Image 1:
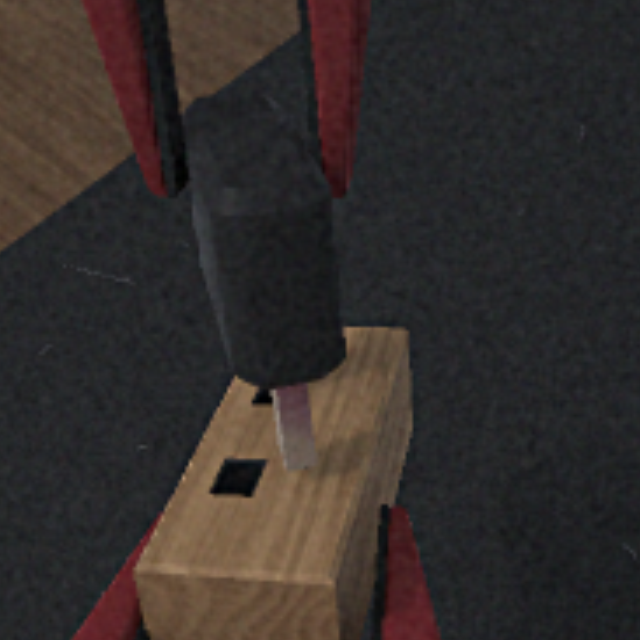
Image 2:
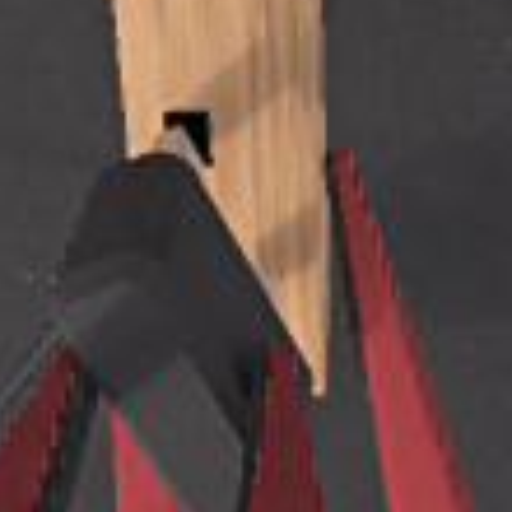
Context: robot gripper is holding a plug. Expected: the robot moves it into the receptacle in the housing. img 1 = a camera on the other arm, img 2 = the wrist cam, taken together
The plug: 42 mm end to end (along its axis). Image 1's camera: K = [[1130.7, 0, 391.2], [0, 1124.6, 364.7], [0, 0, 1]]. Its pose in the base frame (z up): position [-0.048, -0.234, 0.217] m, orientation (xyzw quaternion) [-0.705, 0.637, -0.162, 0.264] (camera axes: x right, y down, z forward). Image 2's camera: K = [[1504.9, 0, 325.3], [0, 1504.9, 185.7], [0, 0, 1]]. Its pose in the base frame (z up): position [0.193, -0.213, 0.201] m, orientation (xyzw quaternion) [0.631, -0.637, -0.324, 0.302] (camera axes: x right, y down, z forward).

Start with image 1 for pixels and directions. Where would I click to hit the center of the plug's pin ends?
(283, 415)
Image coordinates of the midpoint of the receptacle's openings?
(259, 431)
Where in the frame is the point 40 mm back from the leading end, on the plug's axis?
(247, 148)
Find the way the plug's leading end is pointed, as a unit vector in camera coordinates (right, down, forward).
[0.06, 0.85, 0.52]
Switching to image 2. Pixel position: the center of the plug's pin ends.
(218, 217)
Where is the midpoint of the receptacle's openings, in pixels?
(194, 213)
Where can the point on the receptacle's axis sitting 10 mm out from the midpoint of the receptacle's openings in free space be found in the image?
(185, 252)
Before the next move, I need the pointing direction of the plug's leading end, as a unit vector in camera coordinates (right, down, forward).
[0.05, -0.49, 0.87]
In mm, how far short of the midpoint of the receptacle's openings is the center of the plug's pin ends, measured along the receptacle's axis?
2.4 mm
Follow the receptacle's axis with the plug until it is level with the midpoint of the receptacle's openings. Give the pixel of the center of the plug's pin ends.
(220, 208)
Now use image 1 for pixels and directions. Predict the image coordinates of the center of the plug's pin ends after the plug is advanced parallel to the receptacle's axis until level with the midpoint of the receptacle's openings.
(284, 429)
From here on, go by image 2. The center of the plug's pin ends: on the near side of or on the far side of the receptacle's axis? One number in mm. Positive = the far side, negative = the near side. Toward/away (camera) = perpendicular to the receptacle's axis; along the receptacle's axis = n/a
-1.6
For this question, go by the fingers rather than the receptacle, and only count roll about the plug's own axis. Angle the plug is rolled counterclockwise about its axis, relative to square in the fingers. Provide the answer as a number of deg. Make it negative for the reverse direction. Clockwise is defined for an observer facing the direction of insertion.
24
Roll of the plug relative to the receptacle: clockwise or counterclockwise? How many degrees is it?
counterclockwise, 24 degrees
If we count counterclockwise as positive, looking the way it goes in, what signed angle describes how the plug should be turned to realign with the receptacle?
-24°
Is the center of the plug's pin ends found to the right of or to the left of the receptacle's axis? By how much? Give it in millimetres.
right, 3.3 mm
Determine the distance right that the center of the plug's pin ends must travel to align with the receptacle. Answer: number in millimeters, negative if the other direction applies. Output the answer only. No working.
-3.3
